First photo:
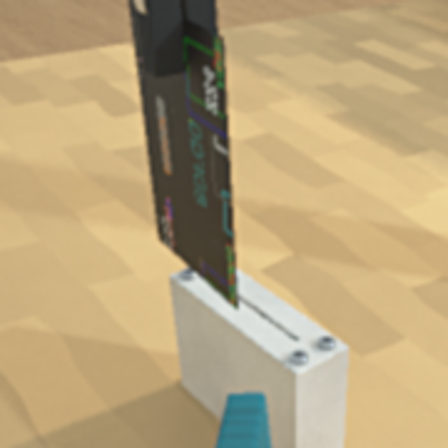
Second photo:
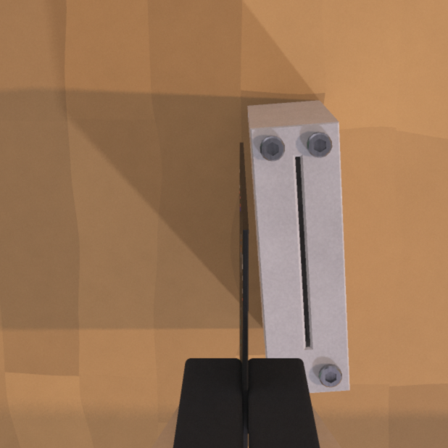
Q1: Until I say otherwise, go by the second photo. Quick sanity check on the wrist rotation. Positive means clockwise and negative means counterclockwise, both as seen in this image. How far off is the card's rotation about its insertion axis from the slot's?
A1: 4°

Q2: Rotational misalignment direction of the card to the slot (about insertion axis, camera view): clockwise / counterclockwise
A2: clockwise

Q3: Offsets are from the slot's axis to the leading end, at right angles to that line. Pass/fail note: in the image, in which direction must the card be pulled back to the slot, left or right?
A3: Right

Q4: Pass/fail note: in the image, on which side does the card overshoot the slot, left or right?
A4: Left

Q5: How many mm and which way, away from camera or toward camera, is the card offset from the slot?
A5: 9 mm toward the camera.

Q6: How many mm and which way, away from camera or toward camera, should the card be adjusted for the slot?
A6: 9 mm away from the camera.
